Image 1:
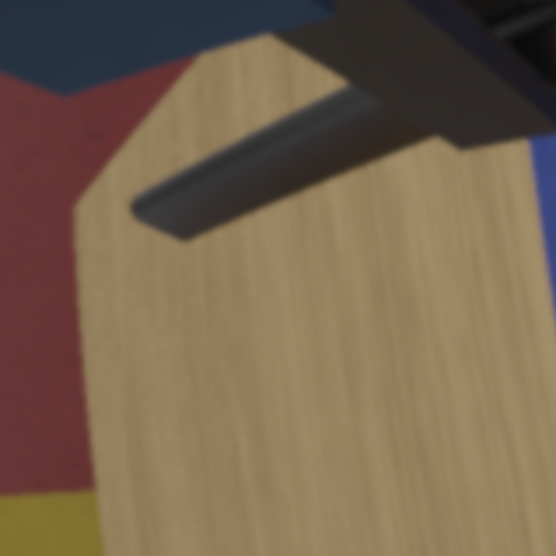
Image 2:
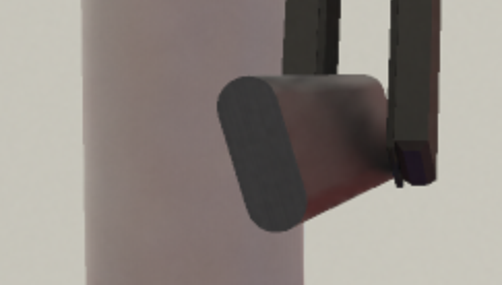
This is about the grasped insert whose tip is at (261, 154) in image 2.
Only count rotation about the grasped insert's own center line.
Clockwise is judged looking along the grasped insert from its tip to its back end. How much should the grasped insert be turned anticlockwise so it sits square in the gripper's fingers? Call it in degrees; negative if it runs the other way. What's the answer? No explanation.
-17
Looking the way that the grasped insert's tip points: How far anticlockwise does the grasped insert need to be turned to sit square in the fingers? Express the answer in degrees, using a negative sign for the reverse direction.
17
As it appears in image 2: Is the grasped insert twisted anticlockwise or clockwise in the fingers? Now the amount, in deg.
anticlockwise, 17 degrees
